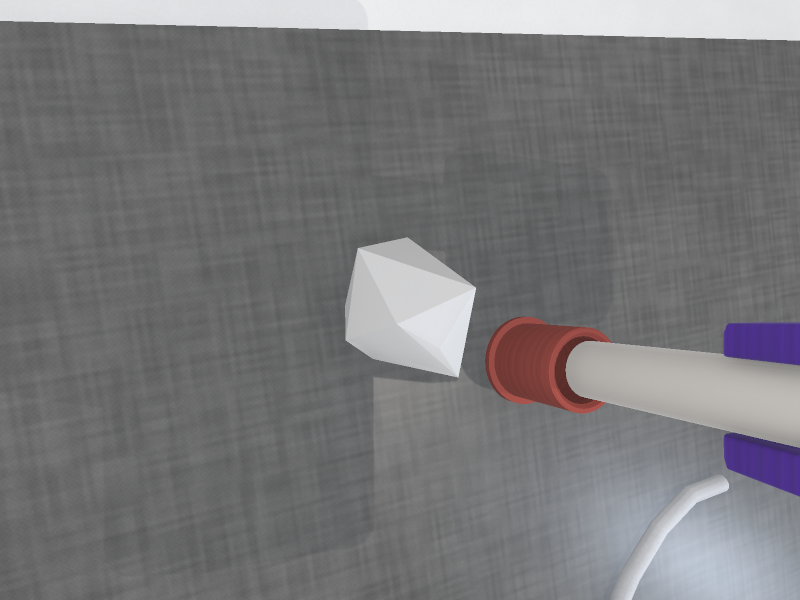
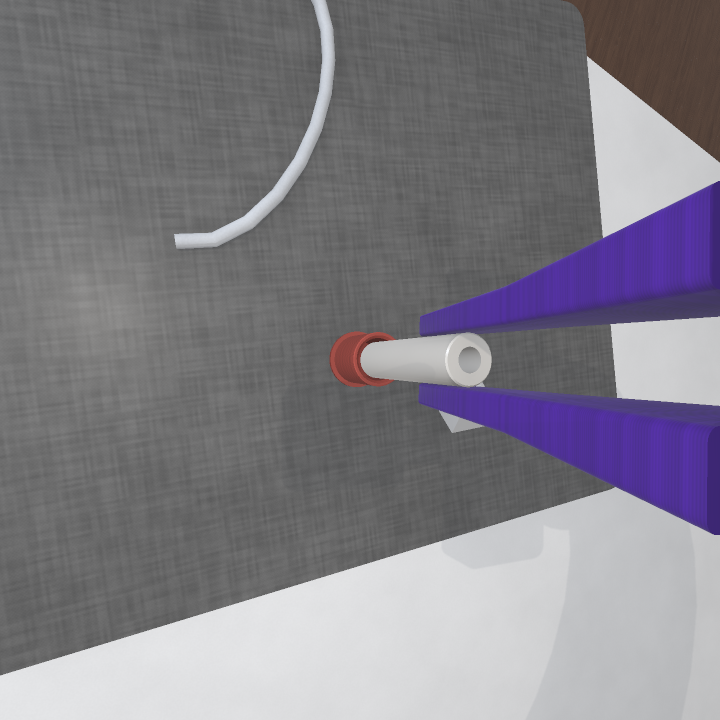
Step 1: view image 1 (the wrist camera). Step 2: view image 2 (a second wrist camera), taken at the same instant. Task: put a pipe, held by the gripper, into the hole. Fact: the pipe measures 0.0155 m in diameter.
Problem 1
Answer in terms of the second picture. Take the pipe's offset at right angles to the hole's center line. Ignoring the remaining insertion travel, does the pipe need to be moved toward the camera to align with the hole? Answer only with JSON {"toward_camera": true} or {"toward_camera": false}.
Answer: {"toward_camera": false}
